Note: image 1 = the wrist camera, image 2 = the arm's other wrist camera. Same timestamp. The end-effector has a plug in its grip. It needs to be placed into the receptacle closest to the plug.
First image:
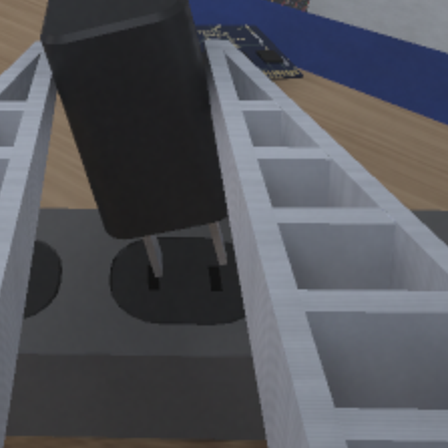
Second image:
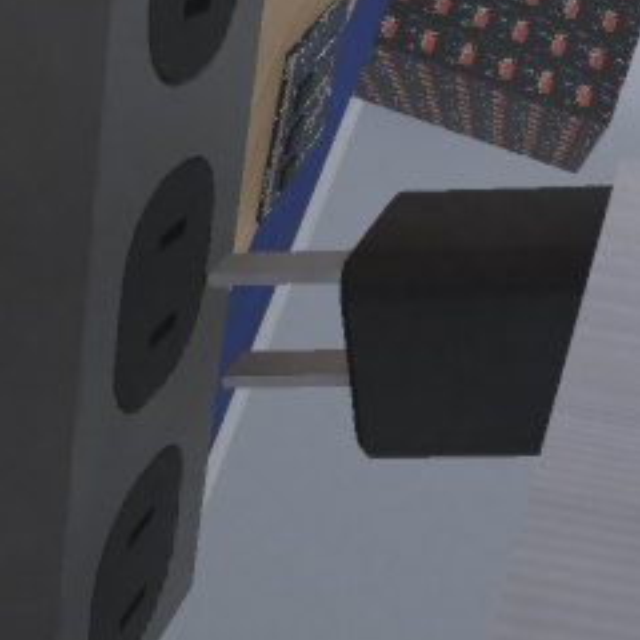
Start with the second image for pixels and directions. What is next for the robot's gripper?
Swing the plug's tail end 12 degrees toward the bottom of the picture and 7 degrees away from the viewer, pivoting on its leading end. Move the plug 3.0 mm toward the top of the picture and 3.9 mm away from the viewer. Then push it straight in.
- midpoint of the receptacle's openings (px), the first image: (184, 277)
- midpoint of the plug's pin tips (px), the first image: (190, 260)
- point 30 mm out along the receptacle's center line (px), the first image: (186, 155)
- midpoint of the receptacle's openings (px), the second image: (168, 282)
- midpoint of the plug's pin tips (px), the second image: (223, 320)
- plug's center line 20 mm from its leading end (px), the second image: (392, 316)
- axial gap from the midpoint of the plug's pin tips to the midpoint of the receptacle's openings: 8.9 mm
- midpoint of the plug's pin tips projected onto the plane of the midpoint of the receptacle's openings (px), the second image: (148, 304)
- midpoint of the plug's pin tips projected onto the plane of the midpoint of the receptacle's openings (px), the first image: (189, 295)
